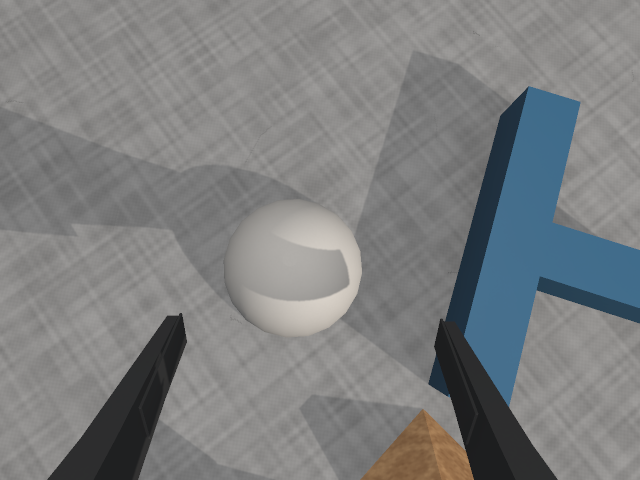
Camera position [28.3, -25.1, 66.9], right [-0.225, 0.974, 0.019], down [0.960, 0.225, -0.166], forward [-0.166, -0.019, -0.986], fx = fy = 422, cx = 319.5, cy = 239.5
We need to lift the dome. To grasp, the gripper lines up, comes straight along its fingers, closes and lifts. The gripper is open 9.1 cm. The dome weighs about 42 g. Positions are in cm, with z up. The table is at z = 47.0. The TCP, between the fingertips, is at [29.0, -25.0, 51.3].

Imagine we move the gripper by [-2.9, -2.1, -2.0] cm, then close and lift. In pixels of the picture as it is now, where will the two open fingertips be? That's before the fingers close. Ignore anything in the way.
[168, 245] and [385, 251]

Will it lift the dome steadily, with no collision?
No
